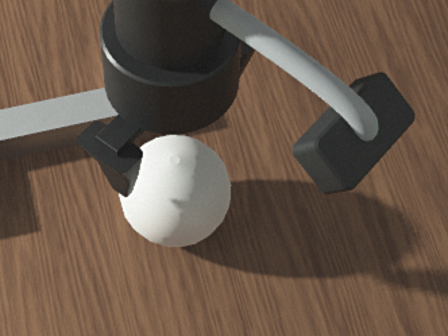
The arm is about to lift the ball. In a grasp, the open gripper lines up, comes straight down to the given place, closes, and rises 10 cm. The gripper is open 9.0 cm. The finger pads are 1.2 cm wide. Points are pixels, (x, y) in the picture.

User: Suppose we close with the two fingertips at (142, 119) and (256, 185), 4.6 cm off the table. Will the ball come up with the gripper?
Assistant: No.
